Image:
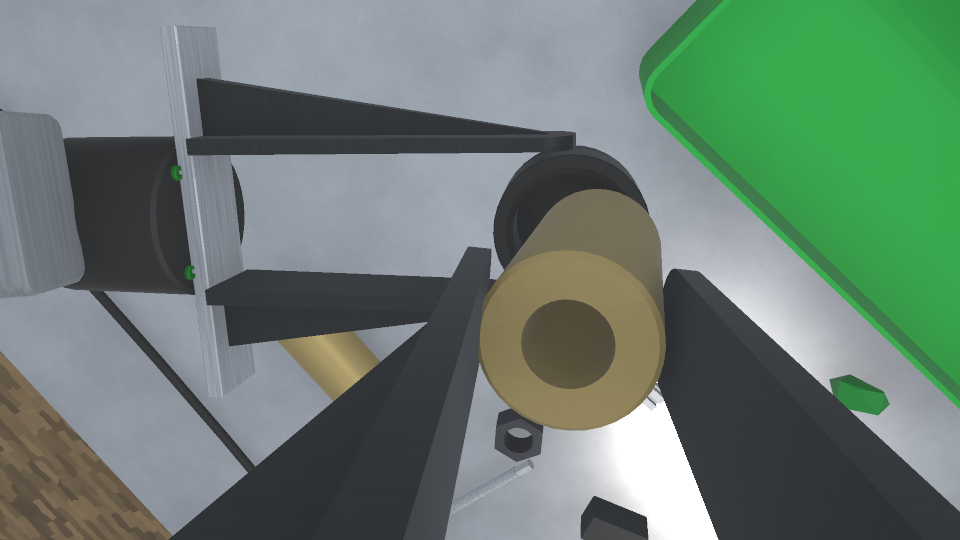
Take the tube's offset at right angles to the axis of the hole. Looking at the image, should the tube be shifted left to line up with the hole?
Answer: Yes

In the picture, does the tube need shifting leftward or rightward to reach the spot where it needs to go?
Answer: It needs shifting leftward.

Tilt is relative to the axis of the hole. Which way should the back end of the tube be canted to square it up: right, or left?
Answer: It should be canted right.

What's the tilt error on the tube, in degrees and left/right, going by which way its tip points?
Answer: 5.7° right

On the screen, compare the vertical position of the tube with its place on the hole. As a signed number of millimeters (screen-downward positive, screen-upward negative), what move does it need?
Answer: +1 mm
